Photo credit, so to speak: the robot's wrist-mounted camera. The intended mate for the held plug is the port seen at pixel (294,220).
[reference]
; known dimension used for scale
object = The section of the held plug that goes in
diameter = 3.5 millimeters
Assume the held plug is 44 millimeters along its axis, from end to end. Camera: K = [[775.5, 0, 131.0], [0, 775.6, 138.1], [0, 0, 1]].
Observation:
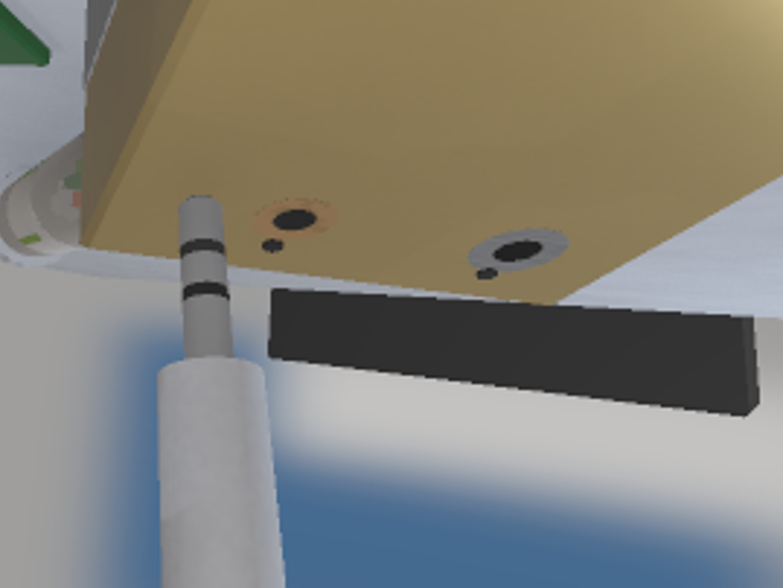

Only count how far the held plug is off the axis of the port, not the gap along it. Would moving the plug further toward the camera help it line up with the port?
No

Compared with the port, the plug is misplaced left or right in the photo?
Left

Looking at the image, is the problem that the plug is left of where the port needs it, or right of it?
It's left of it.
